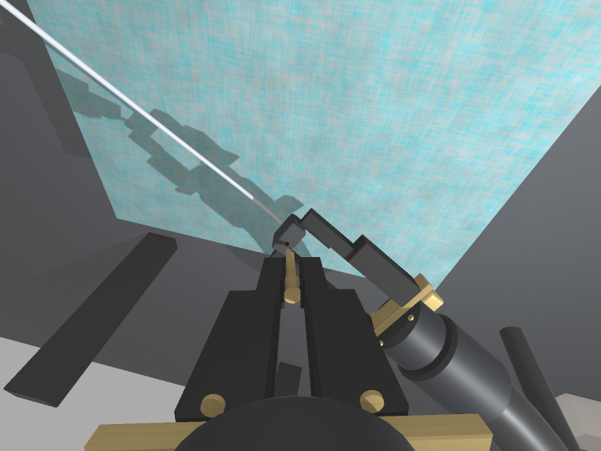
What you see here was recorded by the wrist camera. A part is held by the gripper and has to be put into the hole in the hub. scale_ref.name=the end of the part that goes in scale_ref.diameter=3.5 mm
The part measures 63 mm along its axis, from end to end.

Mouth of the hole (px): (286, 244)
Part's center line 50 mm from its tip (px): (292, 282)
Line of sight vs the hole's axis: 25 deg
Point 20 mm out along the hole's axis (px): (286, 255)
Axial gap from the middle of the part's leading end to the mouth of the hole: 7 mm
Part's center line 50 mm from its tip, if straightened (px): (289, 285)
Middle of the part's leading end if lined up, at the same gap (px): (286, 247)
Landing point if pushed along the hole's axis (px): (289, 244)
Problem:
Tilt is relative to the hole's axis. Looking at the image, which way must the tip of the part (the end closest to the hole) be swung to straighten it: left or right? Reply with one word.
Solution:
right
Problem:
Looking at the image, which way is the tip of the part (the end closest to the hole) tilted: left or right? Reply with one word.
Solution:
left
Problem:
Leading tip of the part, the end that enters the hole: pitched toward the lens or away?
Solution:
Away
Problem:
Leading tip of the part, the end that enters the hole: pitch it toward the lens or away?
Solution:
Toward the lens
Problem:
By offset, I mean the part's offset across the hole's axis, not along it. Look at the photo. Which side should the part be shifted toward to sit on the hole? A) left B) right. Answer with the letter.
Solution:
A
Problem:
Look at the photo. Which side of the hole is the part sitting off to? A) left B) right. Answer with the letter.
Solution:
B
